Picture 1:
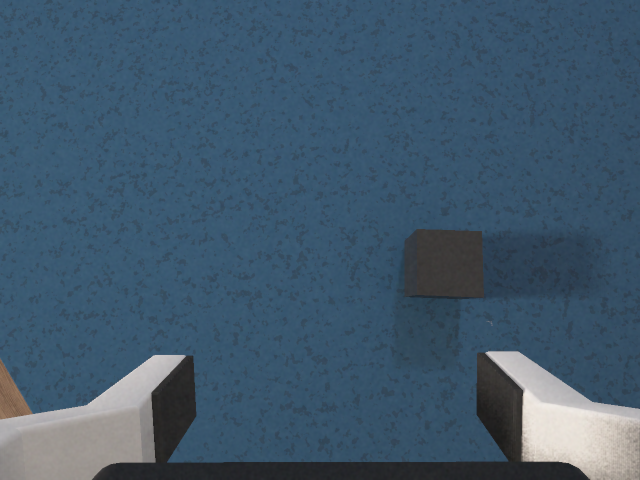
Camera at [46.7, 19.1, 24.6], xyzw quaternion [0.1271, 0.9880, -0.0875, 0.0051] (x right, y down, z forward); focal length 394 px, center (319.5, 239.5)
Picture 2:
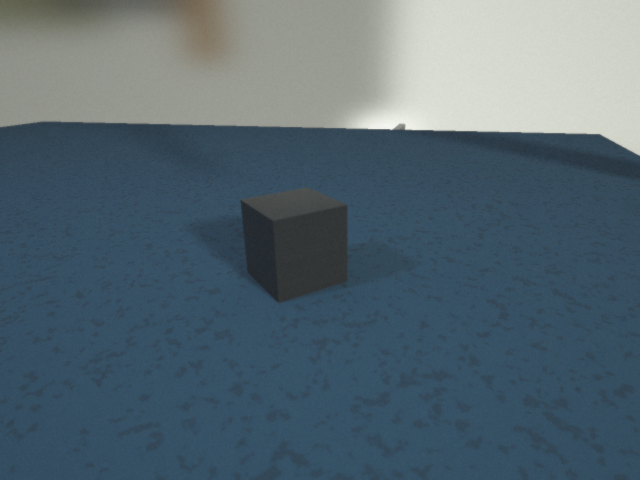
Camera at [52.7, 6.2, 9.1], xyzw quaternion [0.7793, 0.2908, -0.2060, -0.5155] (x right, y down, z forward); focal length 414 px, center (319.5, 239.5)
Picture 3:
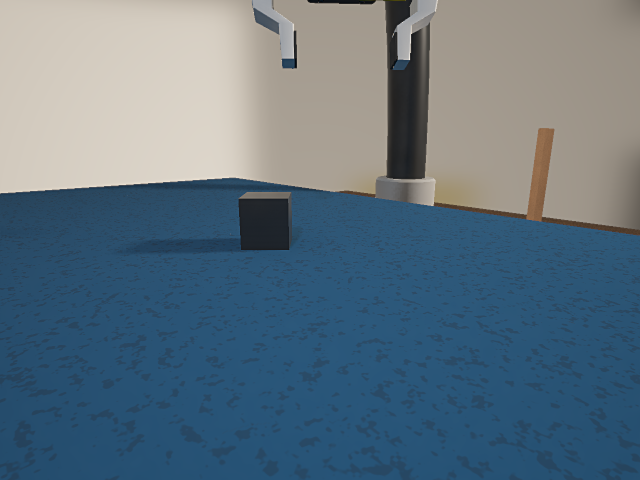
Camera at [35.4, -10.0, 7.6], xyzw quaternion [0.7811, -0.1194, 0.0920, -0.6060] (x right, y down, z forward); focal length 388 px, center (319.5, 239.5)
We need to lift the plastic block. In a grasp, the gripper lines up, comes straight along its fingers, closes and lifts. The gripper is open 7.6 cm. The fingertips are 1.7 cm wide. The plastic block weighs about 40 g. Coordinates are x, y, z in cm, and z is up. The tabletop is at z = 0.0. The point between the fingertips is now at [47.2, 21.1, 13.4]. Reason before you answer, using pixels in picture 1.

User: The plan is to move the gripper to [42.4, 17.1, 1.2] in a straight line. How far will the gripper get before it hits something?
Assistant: Path of the gripper's tip: [334, 384] to [393, 257]
Height above the table: 13.4 cm to 1.2 cm
After 10.7 cm, a finger hits the plastic block at [480, 286].
Answer: About 10.7 cm
